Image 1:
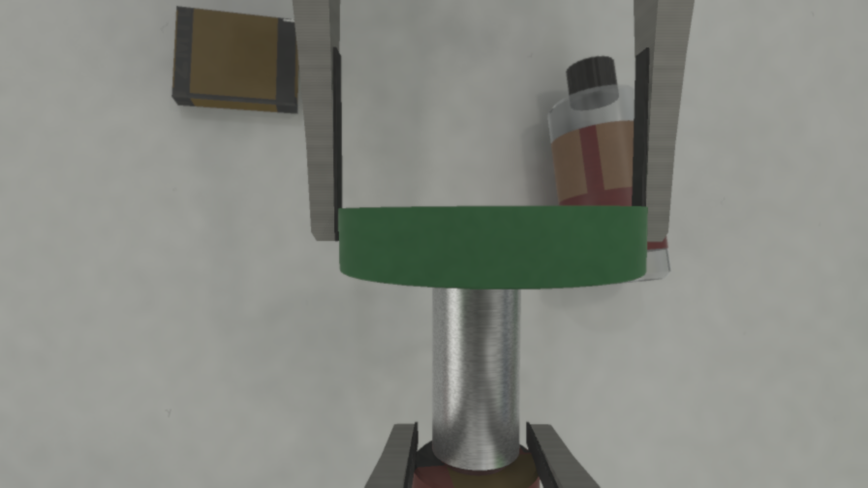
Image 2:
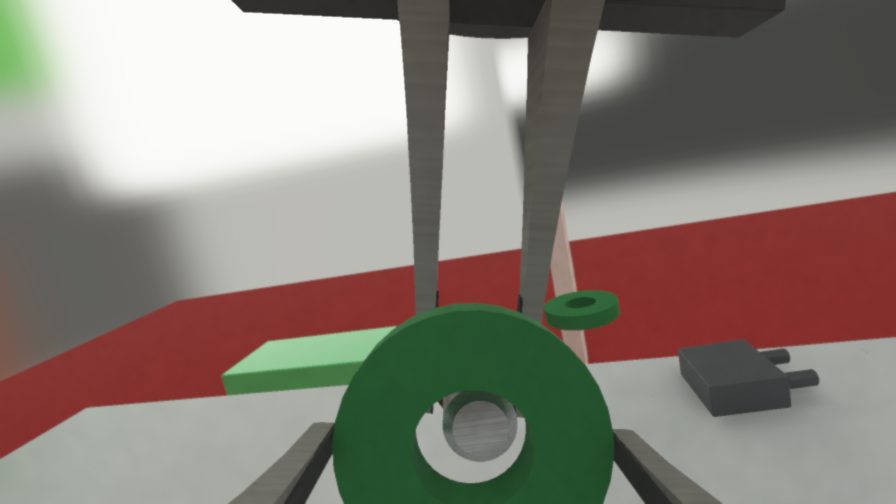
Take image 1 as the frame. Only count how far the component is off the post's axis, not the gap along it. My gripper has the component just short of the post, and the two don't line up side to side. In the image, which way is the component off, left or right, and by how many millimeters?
Right, 1.9 mm

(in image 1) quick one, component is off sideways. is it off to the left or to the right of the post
to the right

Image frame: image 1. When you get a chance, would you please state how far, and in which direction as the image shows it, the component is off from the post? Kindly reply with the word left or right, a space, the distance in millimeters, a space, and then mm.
right 1.9 mm
